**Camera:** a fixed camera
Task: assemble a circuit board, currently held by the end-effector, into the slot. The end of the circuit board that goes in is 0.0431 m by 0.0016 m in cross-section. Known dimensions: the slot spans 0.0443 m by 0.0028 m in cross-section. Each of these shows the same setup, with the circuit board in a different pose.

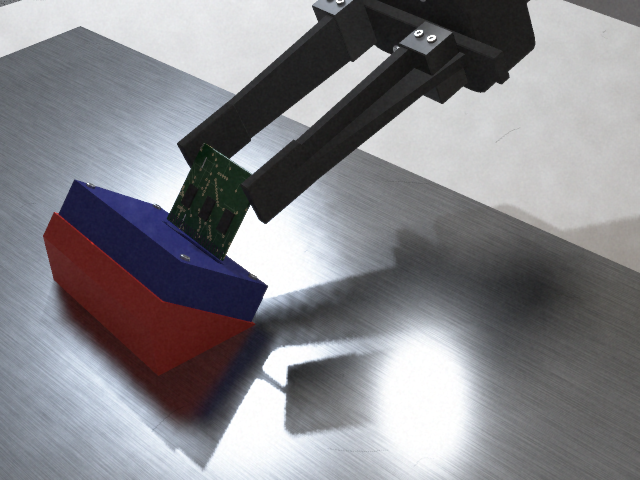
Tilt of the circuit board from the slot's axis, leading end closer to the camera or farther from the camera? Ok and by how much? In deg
farther, 0.5 deg
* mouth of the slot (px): [192, 242]
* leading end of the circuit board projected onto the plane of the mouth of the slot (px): [192, 242]
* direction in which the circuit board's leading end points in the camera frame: [-0.45, 0.89, 0.13]

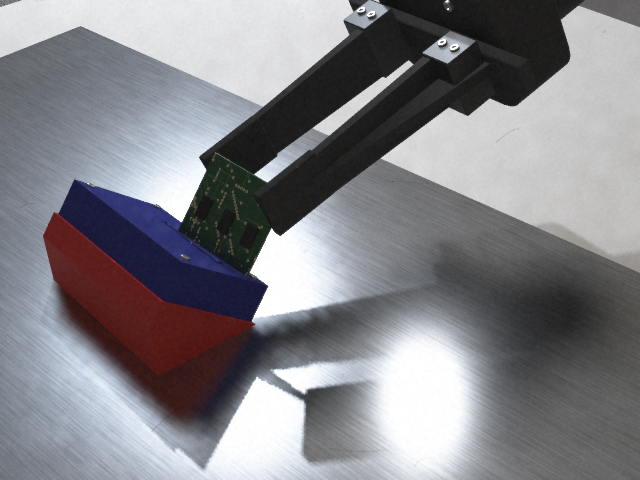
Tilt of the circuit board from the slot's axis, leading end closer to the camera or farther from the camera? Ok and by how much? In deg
0.0 deg
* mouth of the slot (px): [192, 242]
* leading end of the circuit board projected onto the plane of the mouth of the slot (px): [210, 256]
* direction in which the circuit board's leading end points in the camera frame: [-0.44, 0.89, 0.13]

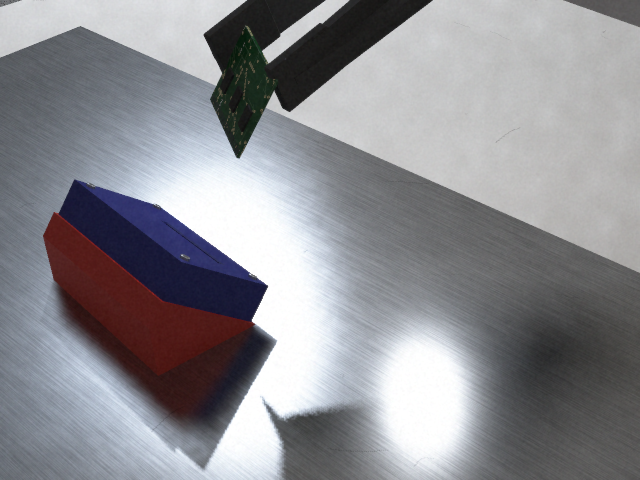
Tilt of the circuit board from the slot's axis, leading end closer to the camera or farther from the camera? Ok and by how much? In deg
farther, 21.9 deg
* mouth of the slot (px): [192, 242]
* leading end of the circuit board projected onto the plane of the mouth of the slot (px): [172, 236]
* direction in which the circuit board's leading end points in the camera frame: [-0.44, 0.76, 0.48]

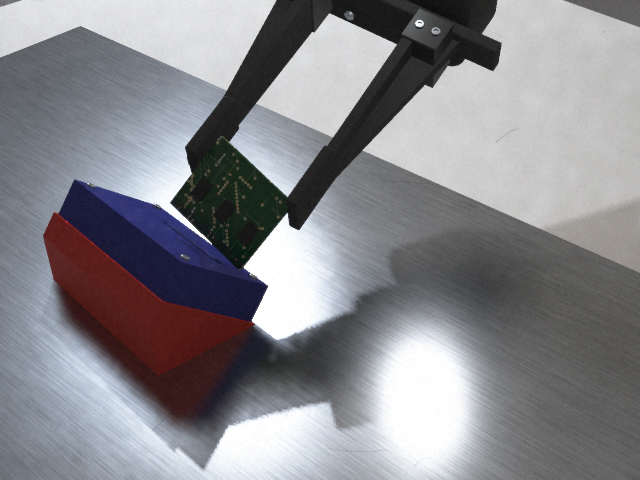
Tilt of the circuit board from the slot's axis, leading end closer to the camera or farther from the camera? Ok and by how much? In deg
farther, 11.7 deg
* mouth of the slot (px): [192, 242]
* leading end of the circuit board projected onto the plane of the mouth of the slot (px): [199, 248]
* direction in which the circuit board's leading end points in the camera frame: [-0.61, 0.74, 0.30]

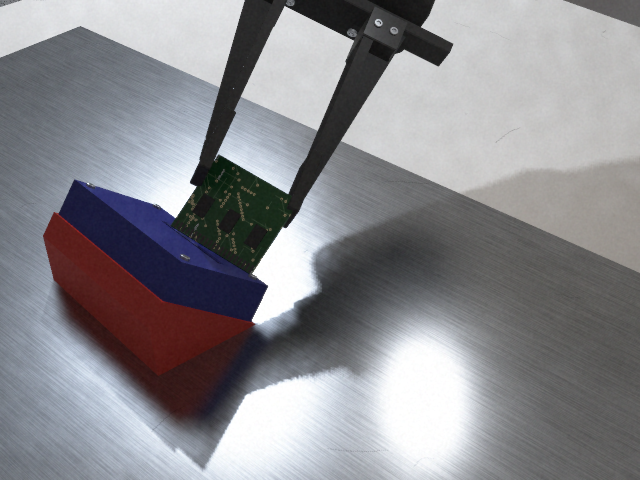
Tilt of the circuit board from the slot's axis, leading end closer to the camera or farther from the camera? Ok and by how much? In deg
closer, 14.9 deg
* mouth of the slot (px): [192, 242]
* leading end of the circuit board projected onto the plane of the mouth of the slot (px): [209, 252]
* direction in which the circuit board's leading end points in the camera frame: [-0.54, 0.83, -0.14]

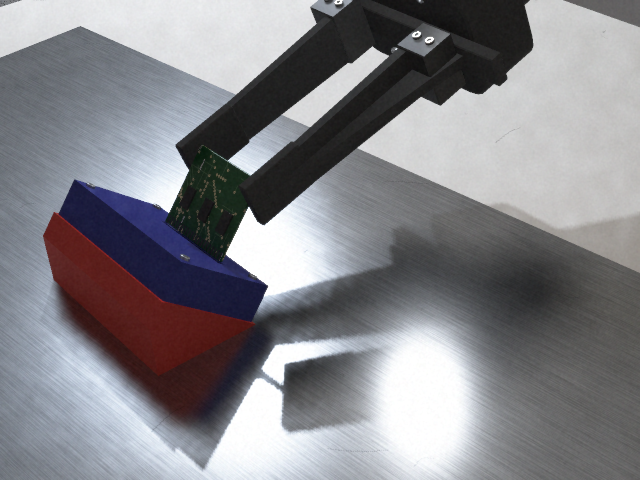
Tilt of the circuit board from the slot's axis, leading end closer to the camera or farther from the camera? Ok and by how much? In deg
0.0 deg
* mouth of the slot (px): [192, 242]
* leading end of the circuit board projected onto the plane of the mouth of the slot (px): [192, 242]
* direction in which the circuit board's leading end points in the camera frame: [-0.44, 0.89, 0.13]

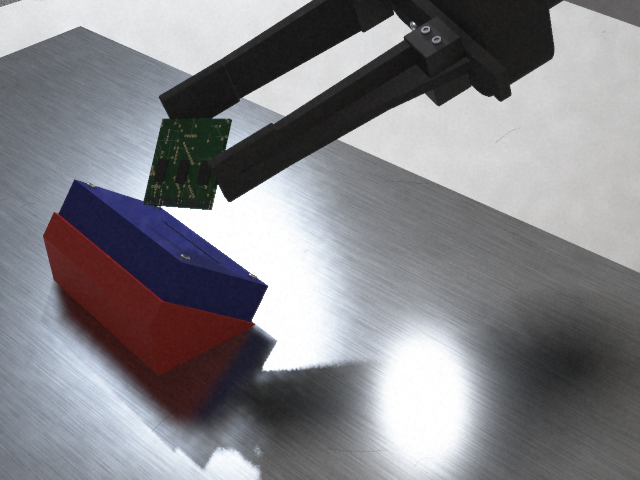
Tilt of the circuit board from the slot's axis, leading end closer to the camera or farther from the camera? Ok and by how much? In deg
closer, 15.5 deg
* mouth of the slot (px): [192, 242]
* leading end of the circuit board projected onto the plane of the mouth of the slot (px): [162, 237]
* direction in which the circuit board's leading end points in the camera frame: [-0.20, 0.97, -0.11]
